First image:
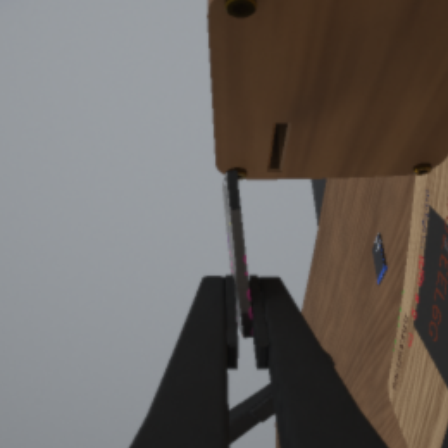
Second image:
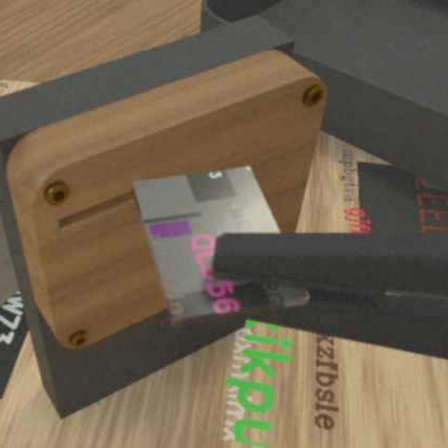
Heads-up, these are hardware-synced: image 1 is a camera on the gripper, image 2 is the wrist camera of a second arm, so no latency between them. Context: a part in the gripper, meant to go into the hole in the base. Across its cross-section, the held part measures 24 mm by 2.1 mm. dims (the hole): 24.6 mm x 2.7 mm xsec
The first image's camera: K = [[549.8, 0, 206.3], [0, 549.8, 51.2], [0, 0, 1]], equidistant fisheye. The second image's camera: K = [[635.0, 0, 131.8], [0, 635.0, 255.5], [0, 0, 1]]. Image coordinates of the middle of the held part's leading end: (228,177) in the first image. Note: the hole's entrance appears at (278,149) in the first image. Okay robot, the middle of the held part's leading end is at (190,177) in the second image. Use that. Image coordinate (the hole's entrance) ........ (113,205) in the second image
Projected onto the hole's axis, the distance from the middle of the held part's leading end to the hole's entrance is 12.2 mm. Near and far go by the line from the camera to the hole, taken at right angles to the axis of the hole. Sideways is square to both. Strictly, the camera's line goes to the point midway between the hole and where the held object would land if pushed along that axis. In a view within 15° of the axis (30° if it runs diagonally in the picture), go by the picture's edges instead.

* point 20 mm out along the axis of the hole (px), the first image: (281,229)
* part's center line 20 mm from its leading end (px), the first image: (238,272)
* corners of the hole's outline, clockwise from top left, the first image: (276,124), (288,124), (279,170), (269,170)
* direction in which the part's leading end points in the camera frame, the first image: [-0.09, -0.94, 0.34]
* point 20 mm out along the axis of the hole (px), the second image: (160,264)
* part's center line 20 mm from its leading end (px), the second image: (221,256)
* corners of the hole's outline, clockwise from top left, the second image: (60,221), (161,181), (161,190), (62,230)
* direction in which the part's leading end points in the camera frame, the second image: [-0.22, -0.78, 0.58]
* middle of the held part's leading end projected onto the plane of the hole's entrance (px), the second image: (158,144)
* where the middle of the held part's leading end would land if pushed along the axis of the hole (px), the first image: (228,126)

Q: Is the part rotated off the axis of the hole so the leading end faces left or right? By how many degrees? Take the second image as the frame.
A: right, 18 deg

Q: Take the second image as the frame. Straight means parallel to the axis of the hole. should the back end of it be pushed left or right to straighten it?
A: right

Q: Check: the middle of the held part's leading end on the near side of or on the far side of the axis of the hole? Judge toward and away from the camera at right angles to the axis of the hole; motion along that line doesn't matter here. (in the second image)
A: near side

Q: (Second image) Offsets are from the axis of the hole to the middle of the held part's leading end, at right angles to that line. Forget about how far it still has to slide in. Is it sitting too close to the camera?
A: Yes
